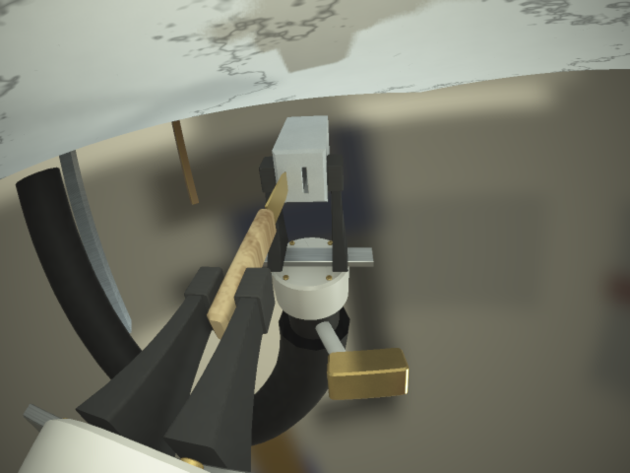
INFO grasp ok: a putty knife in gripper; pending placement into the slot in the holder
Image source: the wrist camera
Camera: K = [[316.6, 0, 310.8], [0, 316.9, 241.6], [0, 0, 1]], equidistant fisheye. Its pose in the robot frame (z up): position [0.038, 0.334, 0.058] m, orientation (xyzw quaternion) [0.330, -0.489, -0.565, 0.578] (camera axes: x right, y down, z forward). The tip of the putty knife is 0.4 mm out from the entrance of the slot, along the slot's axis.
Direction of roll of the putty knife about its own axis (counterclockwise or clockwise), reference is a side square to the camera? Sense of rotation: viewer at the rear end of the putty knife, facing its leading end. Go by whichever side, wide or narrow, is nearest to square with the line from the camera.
counterclockwise
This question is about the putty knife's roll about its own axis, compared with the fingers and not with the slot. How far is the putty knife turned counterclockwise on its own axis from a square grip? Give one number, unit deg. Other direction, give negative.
0
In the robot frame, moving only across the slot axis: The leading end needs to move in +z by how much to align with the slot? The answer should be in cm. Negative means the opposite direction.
0.24
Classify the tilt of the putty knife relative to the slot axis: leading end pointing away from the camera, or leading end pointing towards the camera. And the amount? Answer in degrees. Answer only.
2° towards
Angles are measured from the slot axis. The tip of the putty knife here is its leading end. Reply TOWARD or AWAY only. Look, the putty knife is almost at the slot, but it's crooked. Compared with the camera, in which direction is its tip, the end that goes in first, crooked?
TOWARD
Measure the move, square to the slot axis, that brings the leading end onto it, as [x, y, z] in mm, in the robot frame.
[-0.6, -11.9, 2.4]
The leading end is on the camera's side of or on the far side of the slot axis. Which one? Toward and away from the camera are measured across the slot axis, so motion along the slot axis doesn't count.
far side
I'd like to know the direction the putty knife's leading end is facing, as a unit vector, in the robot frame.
[-0.94, -0.12, -0.33]
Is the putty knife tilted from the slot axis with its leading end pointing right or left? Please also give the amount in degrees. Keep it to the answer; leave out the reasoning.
6° right
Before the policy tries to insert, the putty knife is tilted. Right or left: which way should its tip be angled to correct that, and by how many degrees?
Left, 6 degrees
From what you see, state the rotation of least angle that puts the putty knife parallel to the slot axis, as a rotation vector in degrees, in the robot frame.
[2, -1, -5]
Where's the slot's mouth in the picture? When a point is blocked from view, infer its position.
[305, 180]
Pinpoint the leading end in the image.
[286, 181]
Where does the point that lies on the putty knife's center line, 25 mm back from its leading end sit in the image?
[277, 200]
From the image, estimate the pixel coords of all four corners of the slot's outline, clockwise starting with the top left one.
[301, 167], [306, 167], [308, 193], [303, 193]
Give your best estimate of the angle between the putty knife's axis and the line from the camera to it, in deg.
32
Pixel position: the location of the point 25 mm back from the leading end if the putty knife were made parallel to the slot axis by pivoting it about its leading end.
[281, 200]
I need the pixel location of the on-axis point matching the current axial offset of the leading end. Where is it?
[305, 181]
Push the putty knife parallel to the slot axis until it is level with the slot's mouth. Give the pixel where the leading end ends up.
[286, 180]
